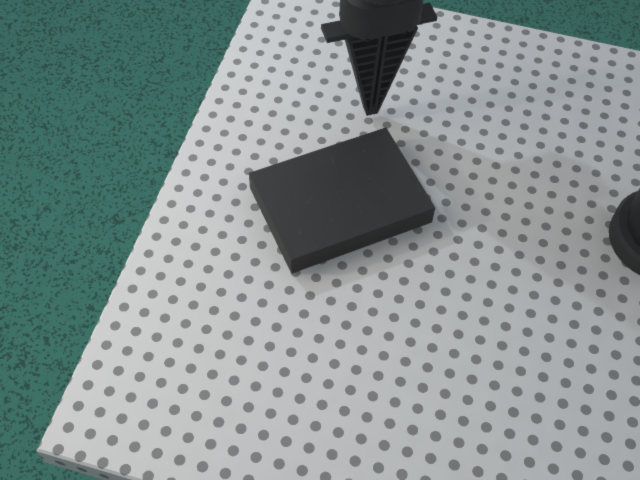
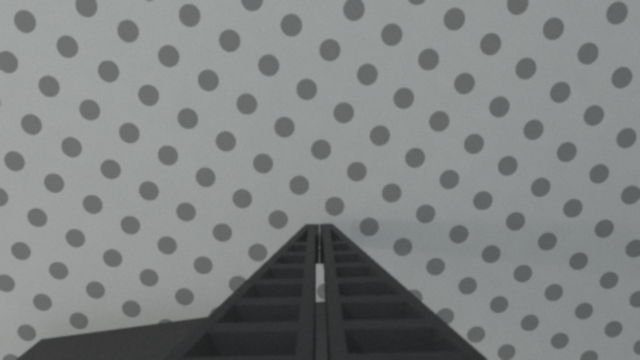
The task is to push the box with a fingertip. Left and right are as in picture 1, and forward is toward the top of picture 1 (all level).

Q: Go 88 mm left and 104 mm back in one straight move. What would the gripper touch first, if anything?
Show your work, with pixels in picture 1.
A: Path of the gripper's tip: [370, 110] to [276, 197]
Height above the table: 9 mm to 9 mm
After 62 mm, a finger hits the box at [340, 142].
Answer: The box
